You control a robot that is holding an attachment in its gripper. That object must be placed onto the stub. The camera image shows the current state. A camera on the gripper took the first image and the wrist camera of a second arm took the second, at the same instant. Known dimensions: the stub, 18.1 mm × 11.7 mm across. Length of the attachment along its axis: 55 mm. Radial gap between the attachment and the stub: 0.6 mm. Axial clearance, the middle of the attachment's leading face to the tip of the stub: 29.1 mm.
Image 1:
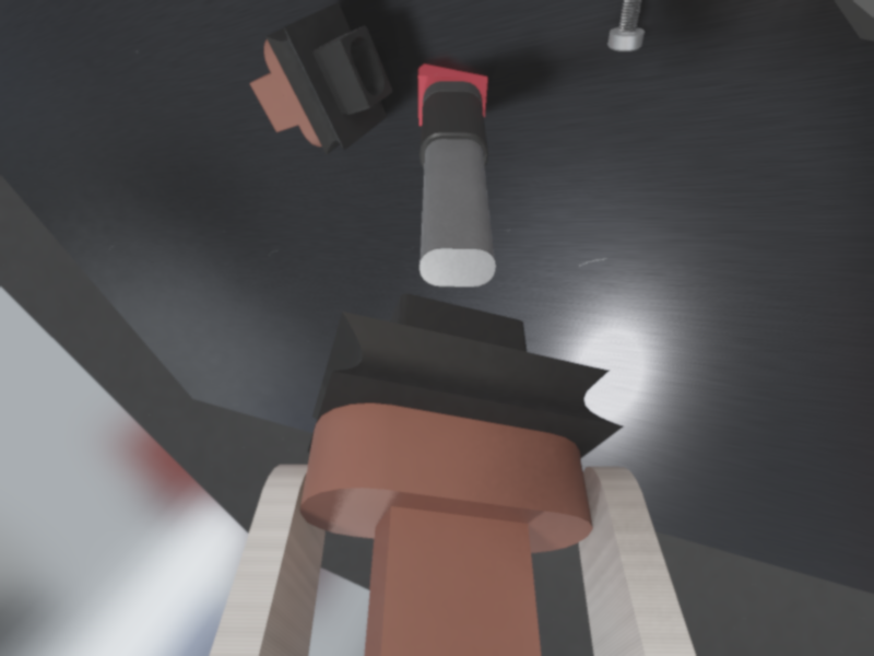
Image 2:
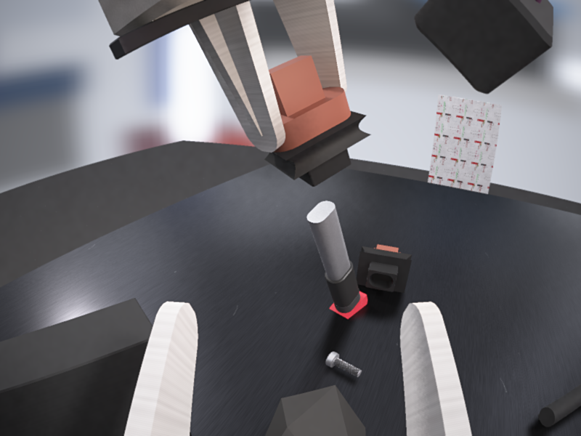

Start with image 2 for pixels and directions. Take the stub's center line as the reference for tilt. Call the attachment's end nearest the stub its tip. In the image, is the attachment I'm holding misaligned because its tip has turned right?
Yes
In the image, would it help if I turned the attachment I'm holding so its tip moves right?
No
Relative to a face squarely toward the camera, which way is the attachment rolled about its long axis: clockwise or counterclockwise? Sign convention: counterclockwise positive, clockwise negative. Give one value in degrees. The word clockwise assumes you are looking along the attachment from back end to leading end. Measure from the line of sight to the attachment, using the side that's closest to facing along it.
24
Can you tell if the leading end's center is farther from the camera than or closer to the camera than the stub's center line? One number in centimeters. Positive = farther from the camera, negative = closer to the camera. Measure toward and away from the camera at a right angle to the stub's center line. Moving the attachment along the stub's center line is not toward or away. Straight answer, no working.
-0.48
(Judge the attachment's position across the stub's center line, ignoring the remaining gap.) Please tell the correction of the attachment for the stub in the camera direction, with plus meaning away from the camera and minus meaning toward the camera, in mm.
+4.8 mm
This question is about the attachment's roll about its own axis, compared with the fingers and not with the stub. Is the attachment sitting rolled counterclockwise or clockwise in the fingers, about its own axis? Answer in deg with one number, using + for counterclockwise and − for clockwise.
-20
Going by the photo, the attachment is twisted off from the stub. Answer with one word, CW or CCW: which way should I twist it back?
CCW
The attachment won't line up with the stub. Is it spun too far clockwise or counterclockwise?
It's spun 18° too far clockwise.
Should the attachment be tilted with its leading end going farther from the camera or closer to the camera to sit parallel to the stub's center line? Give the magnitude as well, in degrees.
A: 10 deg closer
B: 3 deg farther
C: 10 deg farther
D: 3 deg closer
B
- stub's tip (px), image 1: (457, 268)
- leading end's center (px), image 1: (449, 333)
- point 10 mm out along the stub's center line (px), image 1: (458, 297)
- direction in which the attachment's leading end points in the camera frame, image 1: [0.01, -0.78, 0.63]
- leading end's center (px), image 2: (323, 170)
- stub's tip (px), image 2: (321, 211)
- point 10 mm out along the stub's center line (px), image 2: (316, 198)
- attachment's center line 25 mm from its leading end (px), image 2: (308, 125)
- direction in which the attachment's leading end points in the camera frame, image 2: [0.33, 0.74, 0.59]
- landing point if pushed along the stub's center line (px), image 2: (335, 213)
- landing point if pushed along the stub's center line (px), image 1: (448, 239)
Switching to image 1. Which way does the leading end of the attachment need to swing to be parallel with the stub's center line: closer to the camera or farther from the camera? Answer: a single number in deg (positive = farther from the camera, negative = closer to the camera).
4
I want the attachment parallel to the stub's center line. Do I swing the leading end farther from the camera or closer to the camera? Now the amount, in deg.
4 deg farther
